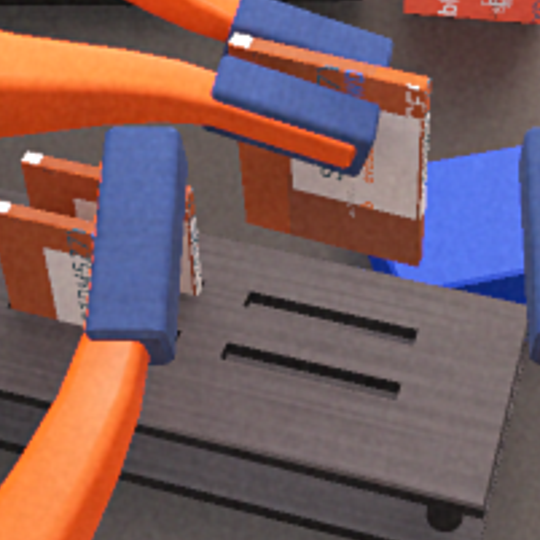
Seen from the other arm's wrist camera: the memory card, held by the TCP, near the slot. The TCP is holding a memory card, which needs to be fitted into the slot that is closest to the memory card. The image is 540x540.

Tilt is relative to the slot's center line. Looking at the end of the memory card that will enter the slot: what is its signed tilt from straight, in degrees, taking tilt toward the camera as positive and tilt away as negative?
-3.2°
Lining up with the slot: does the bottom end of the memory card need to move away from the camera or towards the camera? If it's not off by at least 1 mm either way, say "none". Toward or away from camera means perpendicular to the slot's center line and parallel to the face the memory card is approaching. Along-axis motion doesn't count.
none
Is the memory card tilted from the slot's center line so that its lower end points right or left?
right
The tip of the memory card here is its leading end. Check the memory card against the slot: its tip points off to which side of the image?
Right
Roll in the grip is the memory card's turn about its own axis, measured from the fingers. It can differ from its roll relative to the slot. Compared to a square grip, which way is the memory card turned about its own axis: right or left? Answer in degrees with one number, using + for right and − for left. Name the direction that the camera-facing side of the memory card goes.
-10.7
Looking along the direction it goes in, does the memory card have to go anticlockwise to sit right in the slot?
Yes
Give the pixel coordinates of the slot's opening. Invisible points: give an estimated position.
(330, 317)
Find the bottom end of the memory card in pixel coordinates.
(333, 240)
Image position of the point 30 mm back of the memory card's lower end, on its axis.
(328, 72)
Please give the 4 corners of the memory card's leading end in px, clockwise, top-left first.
(252, 212), (422, 256), (418, 268), (246, 224)
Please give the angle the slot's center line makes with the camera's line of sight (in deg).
39.9 degrees
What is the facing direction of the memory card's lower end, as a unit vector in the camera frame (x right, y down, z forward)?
[0.00, 0.67, 0.75]
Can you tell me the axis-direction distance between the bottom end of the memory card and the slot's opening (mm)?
16.0 mm
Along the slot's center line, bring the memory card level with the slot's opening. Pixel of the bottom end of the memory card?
(332, 318)
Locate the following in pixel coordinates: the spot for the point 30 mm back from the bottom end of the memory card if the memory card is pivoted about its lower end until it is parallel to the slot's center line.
(337, 63)
